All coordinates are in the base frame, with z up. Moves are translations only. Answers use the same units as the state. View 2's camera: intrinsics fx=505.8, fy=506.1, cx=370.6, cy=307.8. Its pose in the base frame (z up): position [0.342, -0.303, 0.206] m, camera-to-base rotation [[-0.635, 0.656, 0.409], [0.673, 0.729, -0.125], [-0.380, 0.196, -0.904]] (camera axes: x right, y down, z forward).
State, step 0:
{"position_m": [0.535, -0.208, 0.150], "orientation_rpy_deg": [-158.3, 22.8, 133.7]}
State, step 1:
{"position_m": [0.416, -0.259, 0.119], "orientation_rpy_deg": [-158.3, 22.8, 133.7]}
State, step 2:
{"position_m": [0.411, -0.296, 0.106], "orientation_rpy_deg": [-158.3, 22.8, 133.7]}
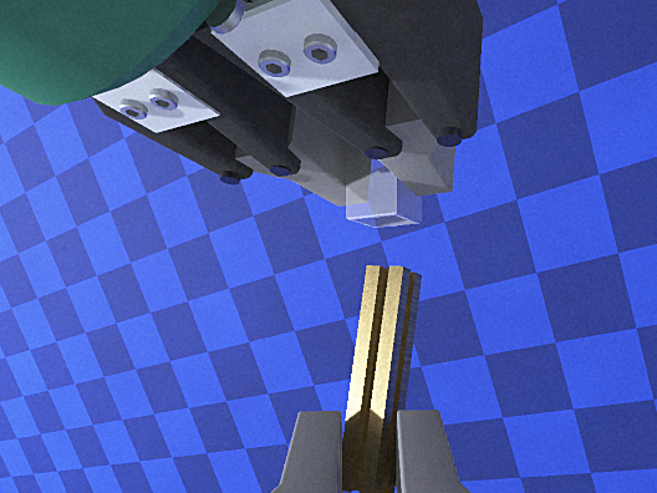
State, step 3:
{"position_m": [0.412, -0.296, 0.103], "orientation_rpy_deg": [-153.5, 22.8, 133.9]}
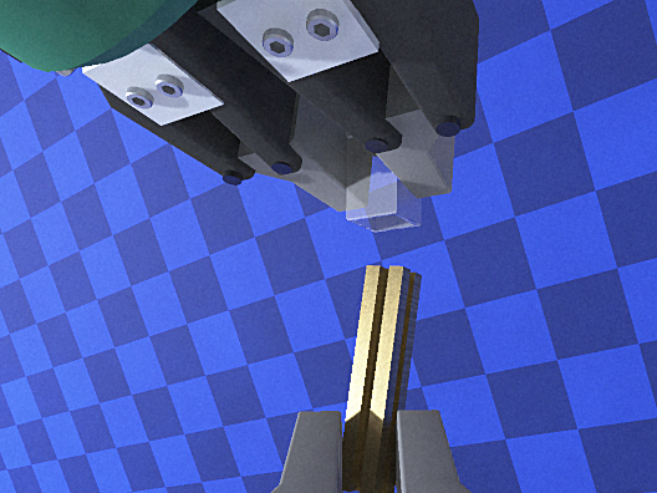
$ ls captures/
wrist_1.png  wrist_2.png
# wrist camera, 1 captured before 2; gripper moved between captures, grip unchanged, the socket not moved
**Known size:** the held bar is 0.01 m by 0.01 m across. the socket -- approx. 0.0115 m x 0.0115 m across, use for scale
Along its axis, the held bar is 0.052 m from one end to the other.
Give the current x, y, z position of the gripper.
[0.412, -0.296, 0.103]
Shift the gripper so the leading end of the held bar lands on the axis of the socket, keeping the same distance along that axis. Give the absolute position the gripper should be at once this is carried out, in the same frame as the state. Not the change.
[0.415, -0.298, 0.101]
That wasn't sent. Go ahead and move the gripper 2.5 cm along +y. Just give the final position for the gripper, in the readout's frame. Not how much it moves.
[0.412, -0.271, 0.103]
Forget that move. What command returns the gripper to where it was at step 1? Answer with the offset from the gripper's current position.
[0.004, 0.037, 0.016]
